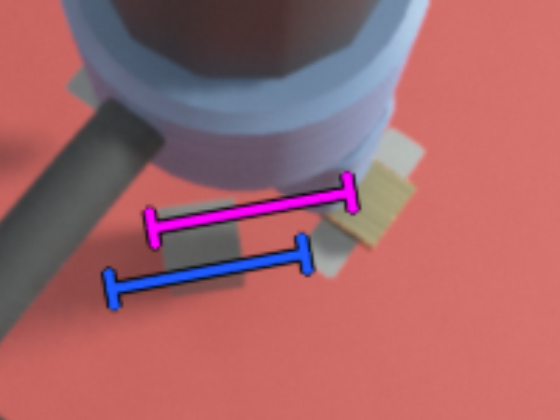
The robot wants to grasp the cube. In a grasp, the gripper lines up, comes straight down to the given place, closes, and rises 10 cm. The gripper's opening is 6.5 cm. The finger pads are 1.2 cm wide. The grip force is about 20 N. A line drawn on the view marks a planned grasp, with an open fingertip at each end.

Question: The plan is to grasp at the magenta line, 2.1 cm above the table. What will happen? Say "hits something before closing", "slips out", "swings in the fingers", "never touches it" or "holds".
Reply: holds
